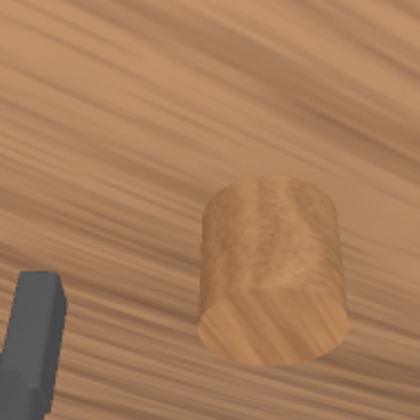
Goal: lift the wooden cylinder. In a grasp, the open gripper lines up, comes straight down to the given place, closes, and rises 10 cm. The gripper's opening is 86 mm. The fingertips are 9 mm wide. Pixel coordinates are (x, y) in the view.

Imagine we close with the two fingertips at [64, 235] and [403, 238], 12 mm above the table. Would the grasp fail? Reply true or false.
false
